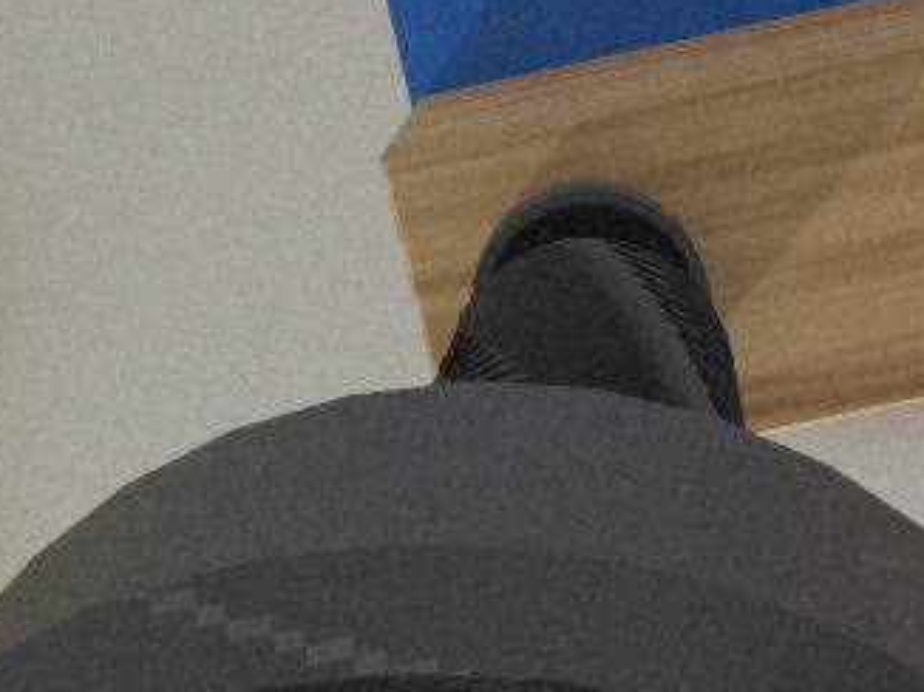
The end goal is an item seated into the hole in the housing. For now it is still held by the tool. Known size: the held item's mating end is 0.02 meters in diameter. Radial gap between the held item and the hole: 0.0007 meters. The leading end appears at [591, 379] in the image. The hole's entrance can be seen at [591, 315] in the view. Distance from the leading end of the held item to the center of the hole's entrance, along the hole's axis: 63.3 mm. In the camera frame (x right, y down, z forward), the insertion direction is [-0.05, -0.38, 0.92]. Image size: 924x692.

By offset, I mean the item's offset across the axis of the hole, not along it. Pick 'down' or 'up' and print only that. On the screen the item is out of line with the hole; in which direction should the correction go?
down
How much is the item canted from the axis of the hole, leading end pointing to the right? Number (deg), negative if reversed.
+3.0
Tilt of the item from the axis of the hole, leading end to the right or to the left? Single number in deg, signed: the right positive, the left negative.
+3.0
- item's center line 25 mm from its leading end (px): [579, 472]
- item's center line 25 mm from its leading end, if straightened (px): [601, 465]
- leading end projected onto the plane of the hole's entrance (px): [575, 247]
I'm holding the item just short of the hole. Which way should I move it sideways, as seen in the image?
Right.
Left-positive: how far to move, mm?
-1.5 mm
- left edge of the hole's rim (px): [482, 316]
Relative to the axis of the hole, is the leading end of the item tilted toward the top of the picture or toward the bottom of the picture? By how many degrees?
0.8° up
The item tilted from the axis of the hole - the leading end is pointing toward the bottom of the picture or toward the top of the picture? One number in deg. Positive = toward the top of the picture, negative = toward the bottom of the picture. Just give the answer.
+0.8
